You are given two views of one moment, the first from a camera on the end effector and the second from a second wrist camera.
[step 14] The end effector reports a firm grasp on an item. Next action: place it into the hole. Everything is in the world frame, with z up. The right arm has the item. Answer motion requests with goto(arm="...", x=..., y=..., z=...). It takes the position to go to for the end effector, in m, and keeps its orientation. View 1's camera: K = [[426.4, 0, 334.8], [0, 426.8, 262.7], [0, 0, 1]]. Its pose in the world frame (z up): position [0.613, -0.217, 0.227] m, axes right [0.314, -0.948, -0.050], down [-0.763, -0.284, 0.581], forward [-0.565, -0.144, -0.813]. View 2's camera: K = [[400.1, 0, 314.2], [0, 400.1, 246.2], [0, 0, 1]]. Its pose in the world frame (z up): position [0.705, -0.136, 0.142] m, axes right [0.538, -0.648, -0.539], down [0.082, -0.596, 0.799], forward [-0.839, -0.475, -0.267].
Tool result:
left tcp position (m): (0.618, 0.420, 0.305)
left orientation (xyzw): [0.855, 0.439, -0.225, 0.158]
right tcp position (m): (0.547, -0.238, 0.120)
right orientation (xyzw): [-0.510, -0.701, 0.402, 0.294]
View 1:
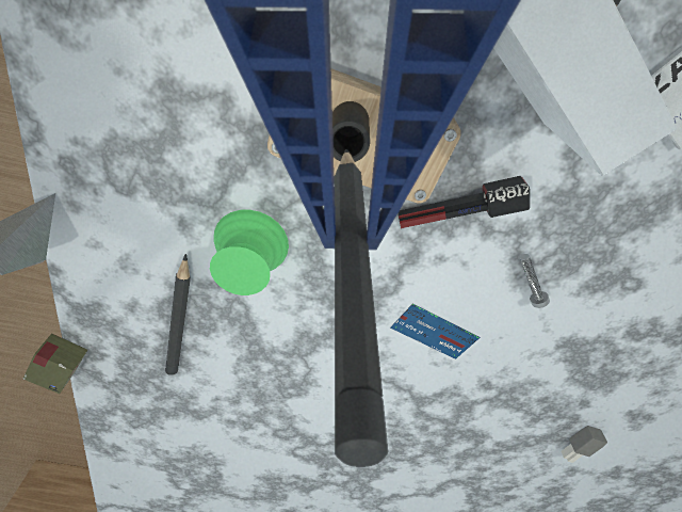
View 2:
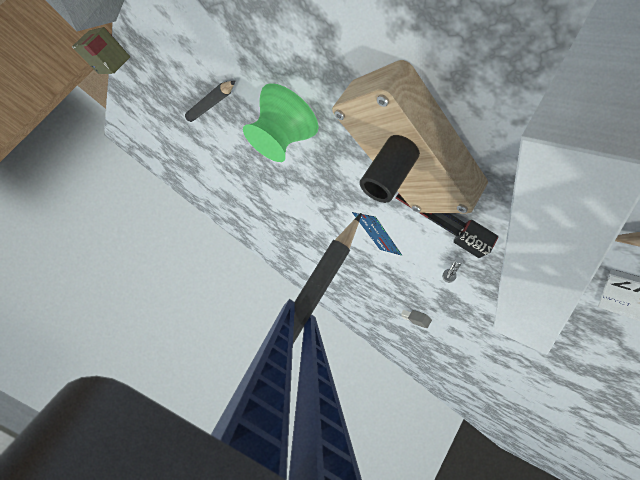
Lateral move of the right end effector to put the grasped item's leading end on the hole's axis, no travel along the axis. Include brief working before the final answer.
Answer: Now at (0.547, -0.238, 0.120)
Move by (-0.002, -0.001, 0.000)
x: 0.547 - 0.002 = 0.545
y: -0.238 - 0.001 = -0.239
z: 0.120 + 0.000 = 0.120
Answer: goto(arm="right", x=0.545, y=-0.239, z=0.120)
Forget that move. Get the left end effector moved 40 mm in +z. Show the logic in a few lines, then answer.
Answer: Now at (0.618, 0.420, 0.305)
Move by (0.000, 0.000, 0.040)
x: 0.618 + 0.000 = 0.618
y: 0.420 + 0.000 = 0.420
z: 0.305 + 0.040 = 0.345
Answer: goto(arm="left", x=0.618, y=0.420, z=0.345)
